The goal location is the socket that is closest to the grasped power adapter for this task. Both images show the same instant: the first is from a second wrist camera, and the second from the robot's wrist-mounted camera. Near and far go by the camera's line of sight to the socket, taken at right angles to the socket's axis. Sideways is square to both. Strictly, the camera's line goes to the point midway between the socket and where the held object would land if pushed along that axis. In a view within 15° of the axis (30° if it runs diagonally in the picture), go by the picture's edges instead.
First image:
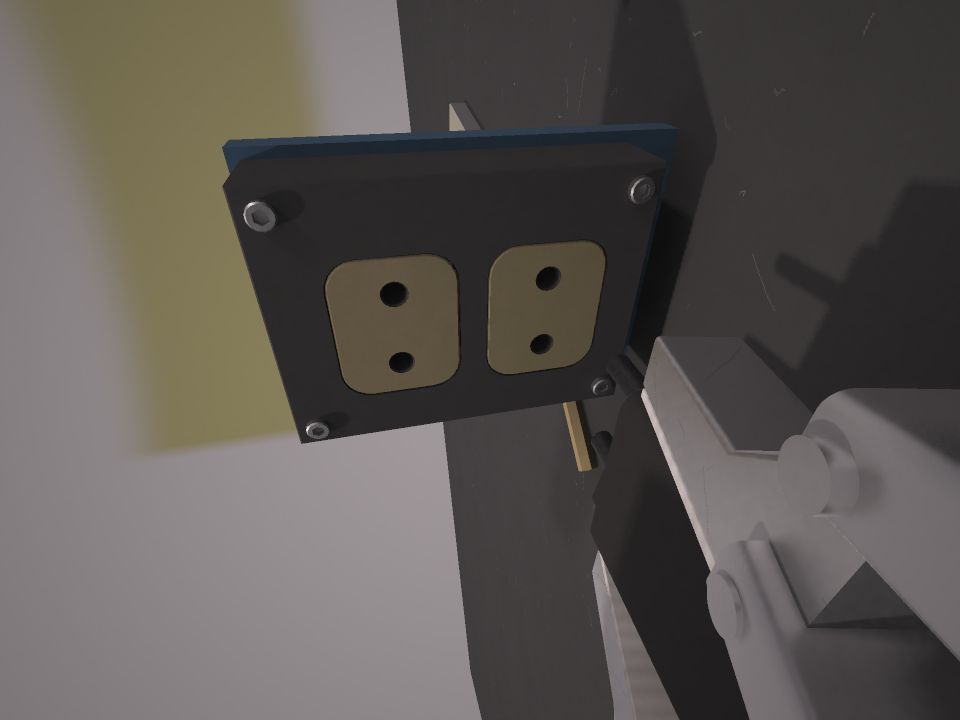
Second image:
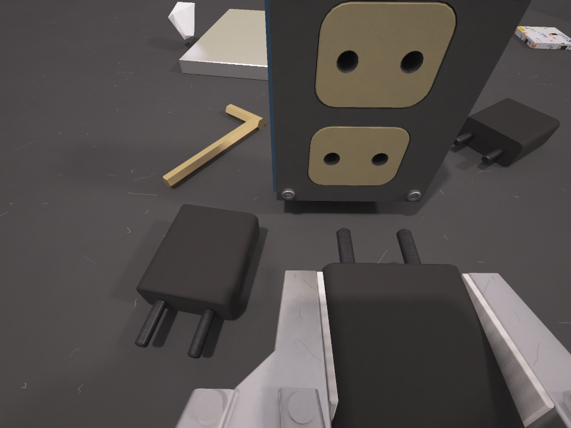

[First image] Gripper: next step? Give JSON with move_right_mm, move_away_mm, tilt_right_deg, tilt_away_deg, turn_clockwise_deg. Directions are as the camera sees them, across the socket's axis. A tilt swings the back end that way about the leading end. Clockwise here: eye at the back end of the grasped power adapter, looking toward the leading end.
{"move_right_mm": -0.4, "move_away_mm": 0.3, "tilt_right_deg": 0, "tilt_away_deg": 0, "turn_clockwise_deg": 0}
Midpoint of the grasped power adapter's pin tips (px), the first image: (607, 402)
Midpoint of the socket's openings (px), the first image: (545, 313)
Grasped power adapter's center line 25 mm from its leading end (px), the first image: (679, 508)
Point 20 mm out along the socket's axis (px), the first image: (575, 358)
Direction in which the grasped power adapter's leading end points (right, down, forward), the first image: [-0.23, -0.58, 0.78]
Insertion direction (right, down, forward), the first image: [-0.23, -0.58, 0.78]
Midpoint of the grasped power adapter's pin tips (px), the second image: (373, 231)
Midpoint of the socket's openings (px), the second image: (355, 159)
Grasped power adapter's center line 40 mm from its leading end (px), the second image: (405, 374)
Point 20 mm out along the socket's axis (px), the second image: (364, 196)
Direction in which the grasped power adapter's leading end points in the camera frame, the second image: [0.02, -0.77, 0.64]
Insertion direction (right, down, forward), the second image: [0.01, -0.77, 0.64]
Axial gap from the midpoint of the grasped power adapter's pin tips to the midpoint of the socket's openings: 35 mm
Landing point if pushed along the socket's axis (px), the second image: (356, 159)
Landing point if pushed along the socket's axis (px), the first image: (545, 311)
